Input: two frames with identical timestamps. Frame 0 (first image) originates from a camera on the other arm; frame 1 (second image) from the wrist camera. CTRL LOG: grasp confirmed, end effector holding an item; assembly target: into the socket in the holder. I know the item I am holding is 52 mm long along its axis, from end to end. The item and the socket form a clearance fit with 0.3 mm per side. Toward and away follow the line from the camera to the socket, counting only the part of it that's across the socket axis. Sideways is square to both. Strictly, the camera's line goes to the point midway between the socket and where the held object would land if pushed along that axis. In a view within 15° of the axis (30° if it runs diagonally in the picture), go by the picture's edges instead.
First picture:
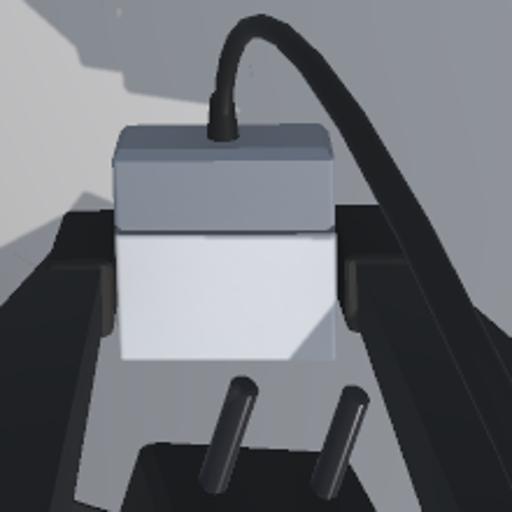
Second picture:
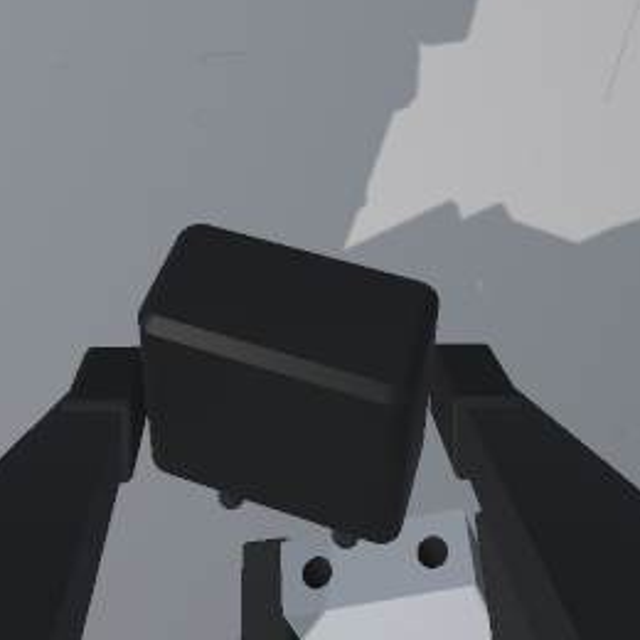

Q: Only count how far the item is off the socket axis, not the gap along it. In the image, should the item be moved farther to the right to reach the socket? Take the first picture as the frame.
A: No

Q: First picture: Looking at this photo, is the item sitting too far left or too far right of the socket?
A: It's sitting too far right.

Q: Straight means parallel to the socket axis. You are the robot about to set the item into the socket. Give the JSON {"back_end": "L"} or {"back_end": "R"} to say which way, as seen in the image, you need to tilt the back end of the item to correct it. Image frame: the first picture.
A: {"back_end": "R"}

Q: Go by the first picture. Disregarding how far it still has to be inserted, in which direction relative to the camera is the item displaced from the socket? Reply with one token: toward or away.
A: away

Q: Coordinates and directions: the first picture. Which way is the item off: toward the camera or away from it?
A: Away from the camera, 4.1 mm.

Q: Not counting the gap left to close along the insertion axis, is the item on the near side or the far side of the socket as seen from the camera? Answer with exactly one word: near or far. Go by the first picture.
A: far
